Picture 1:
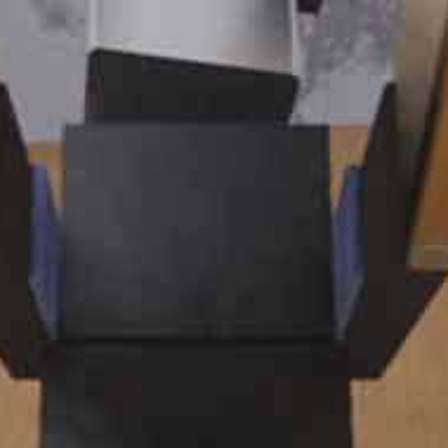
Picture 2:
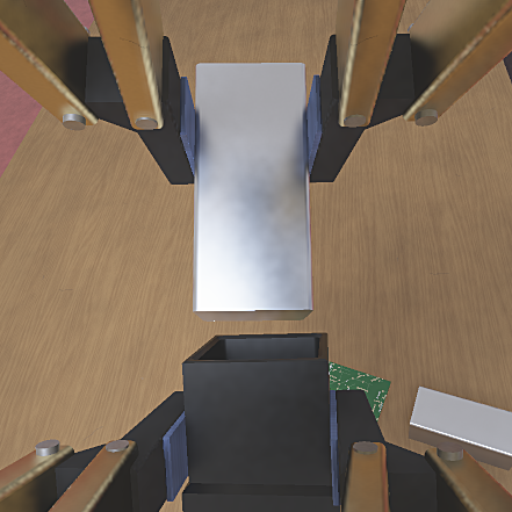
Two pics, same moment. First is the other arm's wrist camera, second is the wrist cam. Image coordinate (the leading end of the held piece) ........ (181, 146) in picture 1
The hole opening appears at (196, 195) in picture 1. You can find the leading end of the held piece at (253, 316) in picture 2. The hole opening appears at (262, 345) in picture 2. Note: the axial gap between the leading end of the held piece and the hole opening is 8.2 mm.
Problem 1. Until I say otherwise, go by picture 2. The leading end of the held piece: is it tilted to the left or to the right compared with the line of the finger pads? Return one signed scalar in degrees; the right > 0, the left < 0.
0
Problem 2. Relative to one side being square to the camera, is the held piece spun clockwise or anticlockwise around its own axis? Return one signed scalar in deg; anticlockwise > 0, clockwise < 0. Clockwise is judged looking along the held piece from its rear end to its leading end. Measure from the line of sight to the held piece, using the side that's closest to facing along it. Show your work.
Across its leading end, its midline runs from (198, 316) to (308, 315)
Square to the camera, that would run from (198, 316) to (308, 315)
So it's rolled about 0°
So: 0
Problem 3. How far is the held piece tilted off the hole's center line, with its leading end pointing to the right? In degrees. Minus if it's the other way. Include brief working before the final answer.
Leading end at (253, 316)
50 mm back along its center line: (251, 146)
If it were straight, that would be at (244, 132)
The difference has a component of 6.7 px to the right
At about 3.54 px/mm, that's 6.7 / 3.54 = 1.9 mm
Its rear end leans asin(1.9 / 50) = 2° that way, so its leading end points to the left
So: -2
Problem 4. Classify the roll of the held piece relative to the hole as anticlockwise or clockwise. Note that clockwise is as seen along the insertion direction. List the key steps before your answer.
Across its leading end, its midline runs from (198, 316) to (308, 315)
Matched to the hole, that would run from (200, 317) to (308, 314)
So it's rolled about 9° anticlockwise
So: anticlockwise
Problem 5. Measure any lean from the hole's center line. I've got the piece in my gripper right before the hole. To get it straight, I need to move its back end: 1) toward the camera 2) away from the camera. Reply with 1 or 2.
1
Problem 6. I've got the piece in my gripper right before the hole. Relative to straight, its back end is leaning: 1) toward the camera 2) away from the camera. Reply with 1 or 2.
2
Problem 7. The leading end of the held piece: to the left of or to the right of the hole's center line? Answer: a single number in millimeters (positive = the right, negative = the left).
-2.2
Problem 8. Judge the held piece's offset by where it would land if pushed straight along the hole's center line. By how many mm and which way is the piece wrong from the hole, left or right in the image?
2.2 mm left
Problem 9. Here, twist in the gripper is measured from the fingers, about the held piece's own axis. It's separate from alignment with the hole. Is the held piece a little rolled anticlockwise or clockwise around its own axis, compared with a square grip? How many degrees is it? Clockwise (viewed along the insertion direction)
0 degrees
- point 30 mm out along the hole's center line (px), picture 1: (196, 21)
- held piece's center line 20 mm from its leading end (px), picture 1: (183, 55)
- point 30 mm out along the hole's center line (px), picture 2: (257, 236)
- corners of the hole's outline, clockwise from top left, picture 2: (193, 359), (220, 336), (319, 333), (317, 357)
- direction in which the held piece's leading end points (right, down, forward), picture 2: [0.01, 0.98, -0.19]
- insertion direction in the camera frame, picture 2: [0.05, 1.00, 0.05]
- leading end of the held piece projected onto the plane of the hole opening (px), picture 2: (254, 345)
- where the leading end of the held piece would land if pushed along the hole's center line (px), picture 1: (181, 195)
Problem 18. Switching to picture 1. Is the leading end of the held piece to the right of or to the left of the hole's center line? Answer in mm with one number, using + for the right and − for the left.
-2.2
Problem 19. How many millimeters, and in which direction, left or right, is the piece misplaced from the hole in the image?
2.2 mm, left
